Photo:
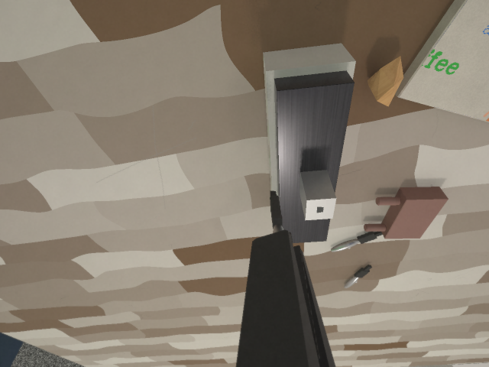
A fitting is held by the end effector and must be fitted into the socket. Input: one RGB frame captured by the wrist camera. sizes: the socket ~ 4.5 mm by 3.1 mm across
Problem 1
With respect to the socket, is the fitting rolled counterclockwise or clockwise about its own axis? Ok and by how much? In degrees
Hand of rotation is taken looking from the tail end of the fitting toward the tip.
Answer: Unclear from this view: somewhere between 6° clockwise and 38° counterclockwise. A closer look or another angle would help.
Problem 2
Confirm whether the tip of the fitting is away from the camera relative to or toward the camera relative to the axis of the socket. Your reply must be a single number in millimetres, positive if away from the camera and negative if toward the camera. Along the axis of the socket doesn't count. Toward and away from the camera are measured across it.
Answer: -18.5
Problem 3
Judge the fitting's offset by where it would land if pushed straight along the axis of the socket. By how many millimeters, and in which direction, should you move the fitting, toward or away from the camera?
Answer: 18.5 mm away from the camera
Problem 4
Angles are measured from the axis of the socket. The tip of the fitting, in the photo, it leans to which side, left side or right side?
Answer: left
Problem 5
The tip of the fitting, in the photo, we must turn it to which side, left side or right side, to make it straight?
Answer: right
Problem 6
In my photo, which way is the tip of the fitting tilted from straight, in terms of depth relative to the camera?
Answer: Away from the camera
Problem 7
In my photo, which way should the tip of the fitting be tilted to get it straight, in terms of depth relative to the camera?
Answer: Toward the camera
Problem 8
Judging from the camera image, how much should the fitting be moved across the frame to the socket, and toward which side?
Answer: 19.2 mm toward the right
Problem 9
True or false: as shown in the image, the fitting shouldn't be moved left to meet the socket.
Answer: True
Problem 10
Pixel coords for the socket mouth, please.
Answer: [320, 209]
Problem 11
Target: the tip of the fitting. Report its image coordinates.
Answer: [273, 194]
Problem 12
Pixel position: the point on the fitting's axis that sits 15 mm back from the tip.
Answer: [276, 216]
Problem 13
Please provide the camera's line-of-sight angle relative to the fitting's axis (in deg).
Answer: 35
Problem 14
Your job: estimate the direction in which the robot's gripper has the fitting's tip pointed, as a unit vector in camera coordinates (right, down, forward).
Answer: [0.01, -0.53, 0.85]
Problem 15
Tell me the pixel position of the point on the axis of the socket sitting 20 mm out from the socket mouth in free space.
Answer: [329, 246]
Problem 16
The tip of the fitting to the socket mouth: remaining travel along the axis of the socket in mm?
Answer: 2.0 mm
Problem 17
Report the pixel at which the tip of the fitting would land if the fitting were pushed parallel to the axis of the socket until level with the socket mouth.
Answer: [272, 190]
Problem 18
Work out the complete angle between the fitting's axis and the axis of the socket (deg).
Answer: 12
